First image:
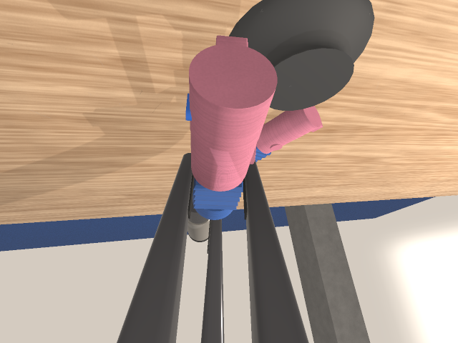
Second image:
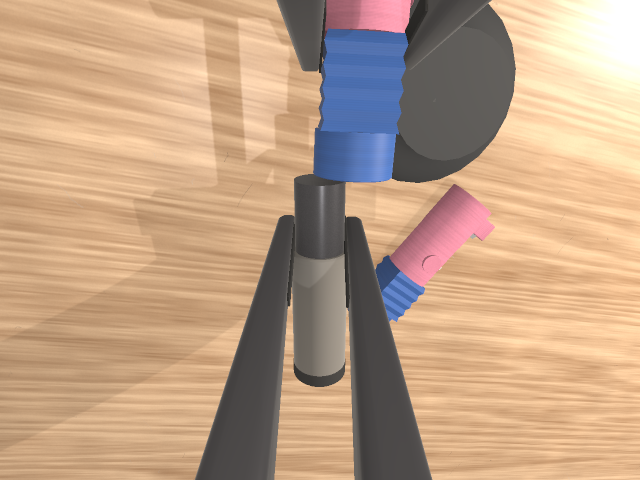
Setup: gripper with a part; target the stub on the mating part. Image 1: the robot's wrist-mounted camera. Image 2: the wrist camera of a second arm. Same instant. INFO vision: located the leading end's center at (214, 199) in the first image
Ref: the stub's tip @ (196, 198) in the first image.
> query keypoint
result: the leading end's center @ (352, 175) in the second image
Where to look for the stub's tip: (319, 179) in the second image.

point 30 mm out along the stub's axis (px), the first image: (194, 179)
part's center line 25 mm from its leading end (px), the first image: (217, 181)
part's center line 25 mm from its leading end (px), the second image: (357, 97)
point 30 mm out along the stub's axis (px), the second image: (320, 84)
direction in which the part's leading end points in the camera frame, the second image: [-0.04, 0.95, 0.31]
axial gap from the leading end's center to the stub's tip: 1 mm
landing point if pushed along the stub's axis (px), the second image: (352, 179)
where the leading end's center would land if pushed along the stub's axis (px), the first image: (214, 200)
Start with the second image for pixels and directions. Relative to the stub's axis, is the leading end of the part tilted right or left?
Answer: left
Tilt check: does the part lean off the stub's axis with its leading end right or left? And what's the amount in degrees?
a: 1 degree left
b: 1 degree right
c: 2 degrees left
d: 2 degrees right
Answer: c
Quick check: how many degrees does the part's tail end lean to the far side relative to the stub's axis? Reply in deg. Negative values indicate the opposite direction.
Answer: +3
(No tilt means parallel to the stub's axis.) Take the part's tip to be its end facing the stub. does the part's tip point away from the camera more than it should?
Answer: no
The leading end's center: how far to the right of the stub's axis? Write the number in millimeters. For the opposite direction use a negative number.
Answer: +11
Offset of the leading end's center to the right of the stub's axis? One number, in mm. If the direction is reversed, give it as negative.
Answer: +11
